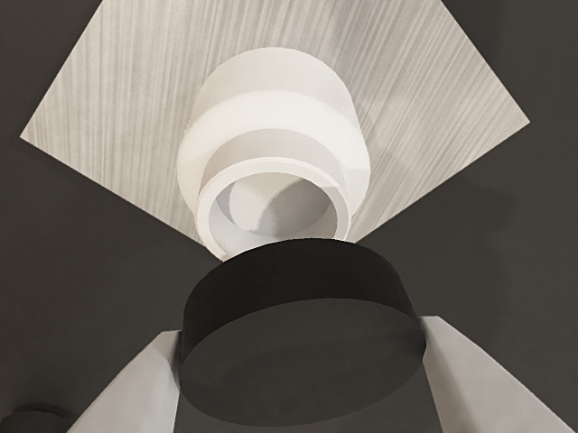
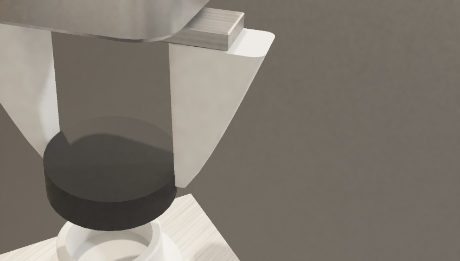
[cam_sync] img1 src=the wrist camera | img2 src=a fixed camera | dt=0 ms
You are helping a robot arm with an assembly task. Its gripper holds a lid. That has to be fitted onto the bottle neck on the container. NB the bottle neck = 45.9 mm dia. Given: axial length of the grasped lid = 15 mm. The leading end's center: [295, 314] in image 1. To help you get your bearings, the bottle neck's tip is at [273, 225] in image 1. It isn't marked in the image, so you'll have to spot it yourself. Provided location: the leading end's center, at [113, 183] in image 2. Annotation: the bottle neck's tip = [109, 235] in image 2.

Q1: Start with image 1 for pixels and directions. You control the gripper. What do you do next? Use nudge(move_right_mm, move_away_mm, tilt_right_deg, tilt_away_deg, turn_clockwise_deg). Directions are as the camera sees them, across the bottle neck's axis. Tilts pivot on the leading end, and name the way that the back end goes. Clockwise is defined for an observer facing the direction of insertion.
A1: nudge(-5.6, -0.8, -6, -1, 0)
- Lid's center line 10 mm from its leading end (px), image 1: [302, 353]
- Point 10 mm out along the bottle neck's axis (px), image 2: [107, 218]
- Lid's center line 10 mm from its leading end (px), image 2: [113, 164]
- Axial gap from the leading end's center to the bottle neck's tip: 31.1 mm
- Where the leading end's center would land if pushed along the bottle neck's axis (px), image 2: [120, 239]
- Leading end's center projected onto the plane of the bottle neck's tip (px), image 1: [292, 227]
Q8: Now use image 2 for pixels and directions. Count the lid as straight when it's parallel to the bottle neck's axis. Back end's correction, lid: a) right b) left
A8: b
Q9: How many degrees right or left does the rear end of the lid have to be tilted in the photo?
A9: 4.7° left.
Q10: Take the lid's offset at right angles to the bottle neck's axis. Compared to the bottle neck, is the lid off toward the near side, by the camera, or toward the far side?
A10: Toward the near side, 3.7 mm.
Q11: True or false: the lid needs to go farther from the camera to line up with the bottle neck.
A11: True
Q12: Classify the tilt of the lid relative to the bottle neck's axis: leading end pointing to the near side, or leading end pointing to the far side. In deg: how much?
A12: Far side, 4.5°
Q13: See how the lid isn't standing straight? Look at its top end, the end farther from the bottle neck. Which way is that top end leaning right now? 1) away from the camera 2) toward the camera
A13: 2
